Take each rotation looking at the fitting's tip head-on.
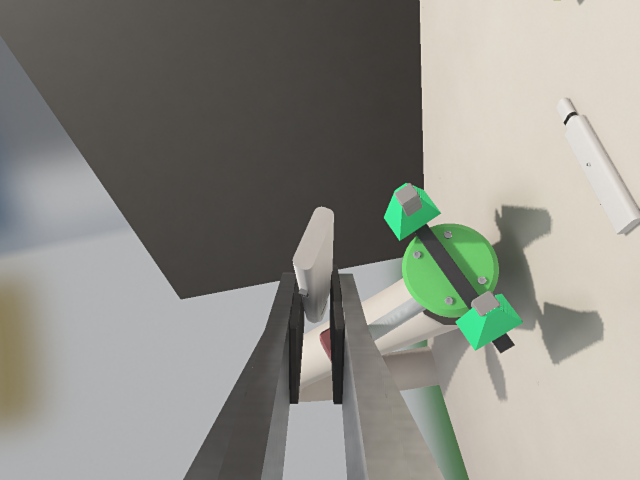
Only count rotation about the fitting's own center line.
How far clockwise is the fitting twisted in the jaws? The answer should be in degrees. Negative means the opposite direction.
-21
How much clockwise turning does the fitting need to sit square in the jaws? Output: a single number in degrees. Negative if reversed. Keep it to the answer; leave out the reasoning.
21
